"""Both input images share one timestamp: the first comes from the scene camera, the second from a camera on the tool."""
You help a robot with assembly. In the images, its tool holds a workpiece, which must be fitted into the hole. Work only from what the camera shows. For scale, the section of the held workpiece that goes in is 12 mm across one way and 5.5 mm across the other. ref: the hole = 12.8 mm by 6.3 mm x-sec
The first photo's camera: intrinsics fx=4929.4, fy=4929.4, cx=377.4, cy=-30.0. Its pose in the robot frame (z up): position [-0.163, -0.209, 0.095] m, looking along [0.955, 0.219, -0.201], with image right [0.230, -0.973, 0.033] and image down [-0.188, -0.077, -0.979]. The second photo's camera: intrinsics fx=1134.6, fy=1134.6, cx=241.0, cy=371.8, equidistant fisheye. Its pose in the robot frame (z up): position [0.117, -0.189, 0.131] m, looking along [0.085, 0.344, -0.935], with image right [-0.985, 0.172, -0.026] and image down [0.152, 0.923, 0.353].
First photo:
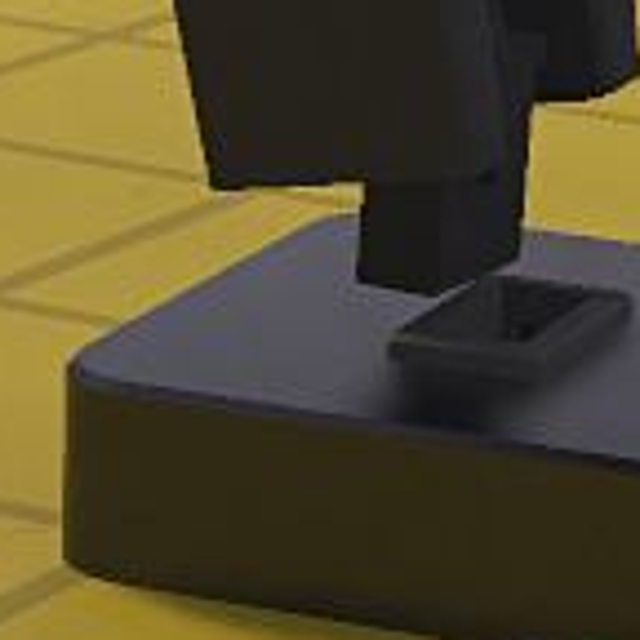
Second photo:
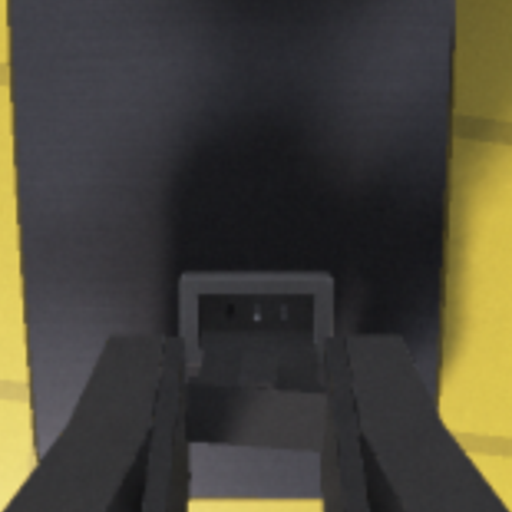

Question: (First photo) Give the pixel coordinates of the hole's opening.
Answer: (512, 311)
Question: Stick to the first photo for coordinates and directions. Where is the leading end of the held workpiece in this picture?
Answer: (438, 273)
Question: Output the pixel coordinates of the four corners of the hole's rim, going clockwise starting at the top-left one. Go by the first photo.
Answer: (426, 329), (503, 281), (596, 294), (522, 343)
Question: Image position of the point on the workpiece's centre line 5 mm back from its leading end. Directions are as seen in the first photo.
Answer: (444, 194)
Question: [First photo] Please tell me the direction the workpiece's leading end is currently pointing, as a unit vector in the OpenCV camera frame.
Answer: [-0.07, 0.98, 0.19]
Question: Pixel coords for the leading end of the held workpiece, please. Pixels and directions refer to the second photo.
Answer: (260, 370)
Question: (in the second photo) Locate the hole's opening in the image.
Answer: (256, 322)
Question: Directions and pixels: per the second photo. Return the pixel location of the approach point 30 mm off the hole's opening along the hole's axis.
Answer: (251, 434)
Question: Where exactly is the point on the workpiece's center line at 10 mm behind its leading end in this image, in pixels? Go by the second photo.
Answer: (257, 402)
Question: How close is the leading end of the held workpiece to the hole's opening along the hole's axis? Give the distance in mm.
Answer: 1.9 mm
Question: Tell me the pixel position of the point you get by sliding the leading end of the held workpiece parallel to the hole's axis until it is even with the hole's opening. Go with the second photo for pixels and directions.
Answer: (260, 364)
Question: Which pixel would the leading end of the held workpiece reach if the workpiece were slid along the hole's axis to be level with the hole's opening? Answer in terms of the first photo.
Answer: (437, 303)
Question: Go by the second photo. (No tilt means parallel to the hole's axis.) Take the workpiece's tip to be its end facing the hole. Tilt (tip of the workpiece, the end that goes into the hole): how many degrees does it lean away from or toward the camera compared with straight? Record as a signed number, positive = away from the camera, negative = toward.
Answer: 2°
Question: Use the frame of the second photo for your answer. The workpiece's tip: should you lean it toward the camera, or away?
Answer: toward
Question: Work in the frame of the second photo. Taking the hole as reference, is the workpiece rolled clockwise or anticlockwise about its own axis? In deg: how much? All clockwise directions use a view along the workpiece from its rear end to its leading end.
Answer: 4° clockwise
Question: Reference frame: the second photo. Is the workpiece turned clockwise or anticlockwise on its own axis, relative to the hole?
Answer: clockwise
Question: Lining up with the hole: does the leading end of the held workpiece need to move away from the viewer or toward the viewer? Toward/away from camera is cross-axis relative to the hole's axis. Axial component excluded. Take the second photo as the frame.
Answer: toward
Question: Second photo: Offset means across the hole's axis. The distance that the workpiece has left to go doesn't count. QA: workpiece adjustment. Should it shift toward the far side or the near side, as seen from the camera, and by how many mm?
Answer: Near side, 4.8 mm
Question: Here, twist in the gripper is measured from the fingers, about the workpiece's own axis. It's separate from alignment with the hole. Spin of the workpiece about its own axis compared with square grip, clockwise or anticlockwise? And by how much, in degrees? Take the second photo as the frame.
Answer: 4° clockwise
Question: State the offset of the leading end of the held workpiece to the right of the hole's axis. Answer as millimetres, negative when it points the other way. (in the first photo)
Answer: -4.7
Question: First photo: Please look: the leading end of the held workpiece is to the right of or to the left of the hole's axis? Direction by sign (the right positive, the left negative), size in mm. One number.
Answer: -4.7
